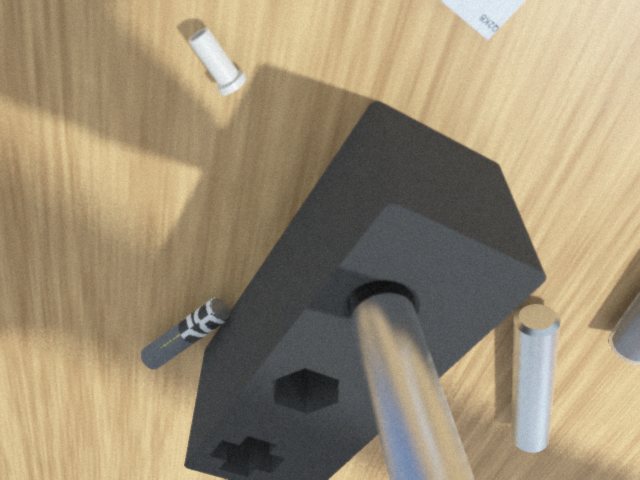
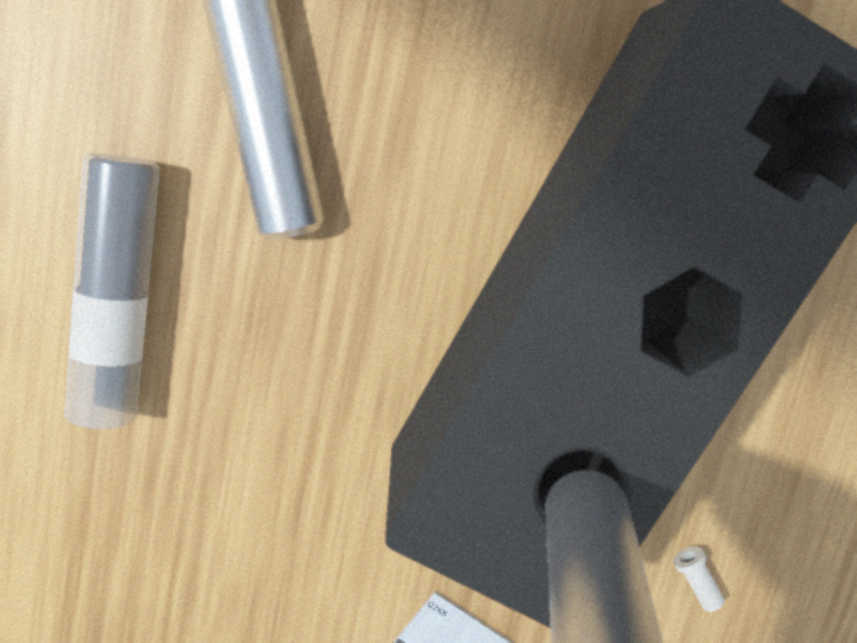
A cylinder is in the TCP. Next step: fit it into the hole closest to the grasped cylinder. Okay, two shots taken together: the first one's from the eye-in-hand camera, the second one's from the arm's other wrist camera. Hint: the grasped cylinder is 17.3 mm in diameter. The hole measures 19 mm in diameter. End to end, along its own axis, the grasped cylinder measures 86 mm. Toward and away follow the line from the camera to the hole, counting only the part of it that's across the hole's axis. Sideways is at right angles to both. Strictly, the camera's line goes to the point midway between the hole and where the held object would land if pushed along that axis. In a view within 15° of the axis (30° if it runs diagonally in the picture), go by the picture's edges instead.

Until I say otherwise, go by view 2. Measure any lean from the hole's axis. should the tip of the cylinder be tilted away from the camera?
no
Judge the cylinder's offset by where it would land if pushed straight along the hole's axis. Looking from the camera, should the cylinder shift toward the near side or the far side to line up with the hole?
Near side
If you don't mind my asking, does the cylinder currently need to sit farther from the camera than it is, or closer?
closer
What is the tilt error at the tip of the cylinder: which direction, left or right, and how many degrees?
Right, 7.0°
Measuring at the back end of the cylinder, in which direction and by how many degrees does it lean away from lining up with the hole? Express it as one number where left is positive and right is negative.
+7.0°
